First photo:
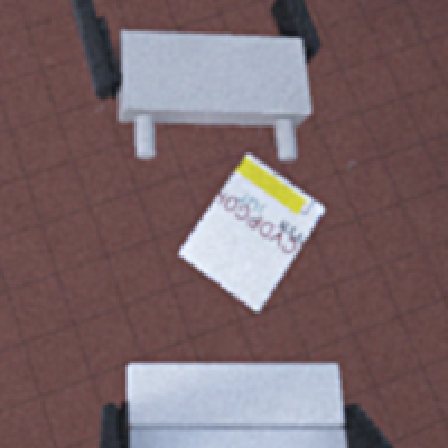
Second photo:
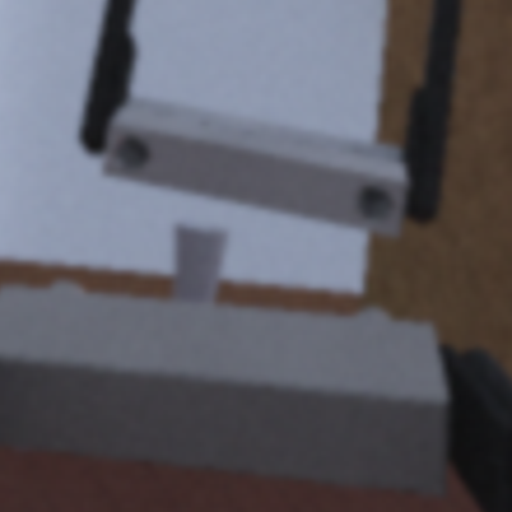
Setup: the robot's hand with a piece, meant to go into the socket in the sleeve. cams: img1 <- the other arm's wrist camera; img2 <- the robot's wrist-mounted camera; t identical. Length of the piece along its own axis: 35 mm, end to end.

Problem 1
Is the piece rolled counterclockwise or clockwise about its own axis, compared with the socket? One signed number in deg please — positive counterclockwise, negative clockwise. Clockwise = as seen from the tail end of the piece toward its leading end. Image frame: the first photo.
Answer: +7

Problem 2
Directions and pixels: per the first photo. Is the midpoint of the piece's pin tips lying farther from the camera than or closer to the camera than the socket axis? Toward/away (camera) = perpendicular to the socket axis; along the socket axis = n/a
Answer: farther

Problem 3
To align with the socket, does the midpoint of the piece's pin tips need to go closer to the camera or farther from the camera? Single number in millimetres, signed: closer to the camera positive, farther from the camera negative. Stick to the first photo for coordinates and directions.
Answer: +4.2

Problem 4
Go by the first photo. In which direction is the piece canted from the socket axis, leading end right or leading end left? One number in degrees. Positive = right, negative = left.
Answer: +1

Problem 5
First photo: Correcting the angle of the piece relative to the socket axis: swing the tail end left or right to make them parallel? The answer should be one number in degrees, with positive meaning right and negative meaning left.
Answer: +1
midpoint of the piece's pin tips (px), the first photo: [217, 157]
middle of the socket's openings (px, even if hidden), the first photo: [230, 365]
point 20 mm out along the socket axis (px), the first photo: [226, 279]
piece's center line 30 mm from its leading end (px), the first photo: [209, 57]
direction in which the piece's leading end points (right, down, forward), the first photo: [0.02, 0.92, -0.38]
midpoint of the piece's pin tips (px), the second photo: [216, 312]
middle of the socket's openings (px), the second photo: [250, 178]
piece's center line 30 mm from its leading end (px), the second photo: [198, 405]
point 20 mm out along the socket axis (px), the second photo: [241, 211]
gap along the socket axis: 52.7 mm
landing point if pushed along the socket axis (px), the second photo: [245, 203]
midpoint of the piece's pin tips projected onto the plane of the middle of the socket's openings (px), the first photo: [229, 366]
